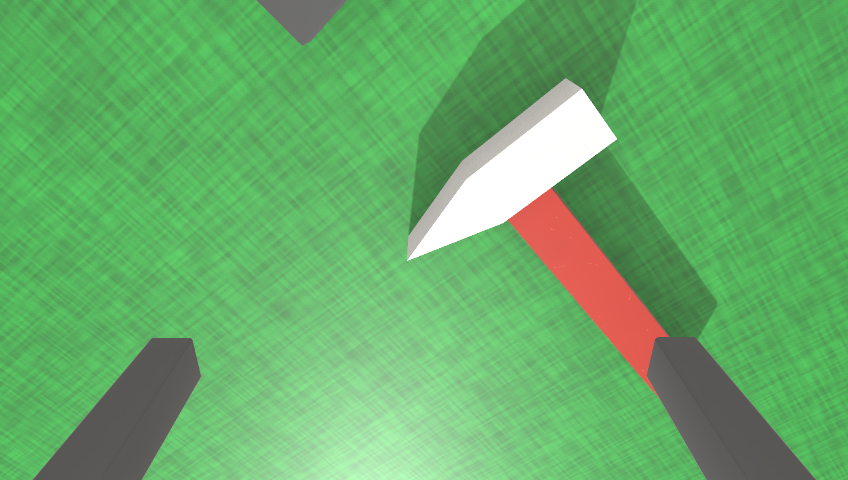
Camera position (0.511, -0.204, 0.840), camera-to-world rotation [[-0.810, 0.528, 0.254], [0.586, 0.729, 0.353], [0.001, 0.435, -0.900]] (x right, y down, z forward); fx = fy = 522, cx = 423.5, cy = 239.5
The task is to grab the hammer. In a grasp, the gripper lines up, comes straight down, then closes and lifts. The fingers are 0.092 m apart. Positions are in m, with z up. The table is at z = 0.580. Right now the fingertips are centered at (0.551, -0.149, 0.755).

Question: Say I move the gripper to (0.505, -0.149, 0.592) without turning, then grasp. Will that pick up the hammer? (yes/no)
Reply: no

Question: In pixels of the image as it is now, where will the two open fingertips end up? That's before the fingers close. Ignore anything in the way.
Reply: (402, 86) and (602, 86)

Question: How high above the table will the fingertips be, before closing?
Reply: 0.012 m
